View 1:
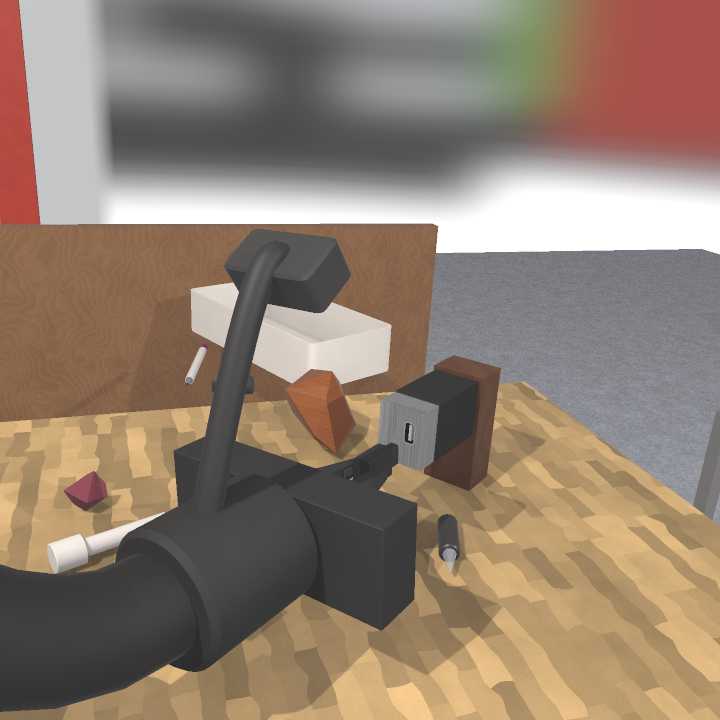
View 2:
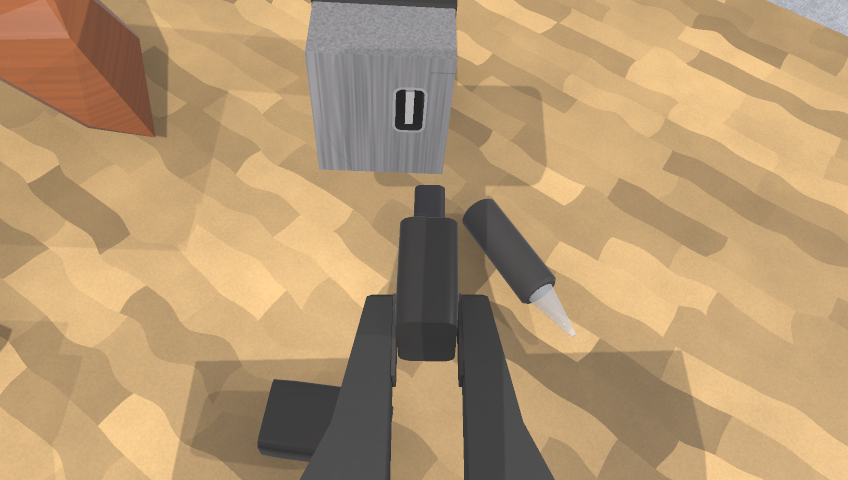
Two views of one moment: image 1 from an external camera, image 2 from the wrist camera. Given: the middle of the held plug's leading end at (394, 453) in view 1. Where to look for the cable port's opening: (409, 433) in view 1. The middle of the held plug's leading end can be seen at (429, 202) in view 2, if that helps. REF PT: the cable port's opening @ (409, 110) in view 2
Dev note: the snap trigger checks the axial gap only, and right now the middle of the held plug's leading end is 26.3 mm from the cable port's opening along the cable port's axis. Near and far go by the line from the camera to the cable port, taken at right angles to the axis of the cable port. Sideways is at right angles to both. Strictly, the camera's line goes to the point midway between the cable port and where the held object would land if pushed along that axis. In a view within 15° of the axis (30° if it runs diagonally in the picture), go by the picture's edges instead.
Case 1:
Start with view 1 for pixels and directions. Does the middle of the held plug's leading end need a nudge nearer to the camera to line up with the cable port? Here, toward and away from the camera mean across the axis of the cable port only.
No

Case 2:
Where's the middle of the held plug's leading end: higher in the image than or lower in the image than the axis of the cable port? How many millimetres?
Lower, 5.5 mm

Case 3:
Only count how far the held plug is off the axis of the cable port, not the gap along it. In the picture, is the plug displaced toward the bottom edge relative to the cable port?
Yes
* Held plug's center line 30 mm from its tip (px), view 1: (365, 471)
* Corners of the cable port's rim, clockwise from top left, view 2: (396, 89), (425, 90), (421, 130), (394, 129)
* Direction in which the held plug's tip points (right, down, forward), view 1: [0.60, -0.26, 0.76]
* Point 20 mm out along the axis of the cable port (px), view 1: (392, 443)
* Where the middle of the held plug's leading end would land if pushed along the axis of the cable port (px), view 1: (415, 439)

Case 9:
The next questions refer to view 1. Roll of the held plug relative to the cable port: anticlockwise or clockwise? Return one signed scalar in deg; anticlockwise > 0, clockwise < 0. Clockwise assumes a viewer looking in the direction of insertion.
4

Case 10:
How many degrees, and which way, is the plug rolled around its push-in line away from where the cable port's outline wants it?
4° counterclockwise.
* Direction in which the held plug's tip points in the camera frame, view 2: [0.02, -0.84, 0.54]

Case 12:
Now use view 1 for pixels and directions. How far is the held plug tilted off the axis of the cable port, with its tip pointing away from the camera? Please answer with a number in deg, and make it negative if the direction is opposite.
-1
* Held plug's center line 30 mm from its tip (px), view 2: (426, 320)
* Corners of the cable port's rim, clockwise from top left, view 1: (405, 422), (414, 425), (413, 444), (404, 441)
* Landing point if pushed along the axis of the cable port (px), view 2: (429, 118)

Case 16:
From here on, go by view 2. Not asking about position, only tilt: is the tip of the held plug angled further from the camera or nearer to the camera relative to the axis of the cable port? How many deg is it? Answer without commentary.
Nearer, 1 deg

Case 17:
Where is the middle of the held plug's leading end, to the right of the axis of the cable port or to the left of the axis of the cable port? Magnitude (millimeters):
Right, 5.1 mm
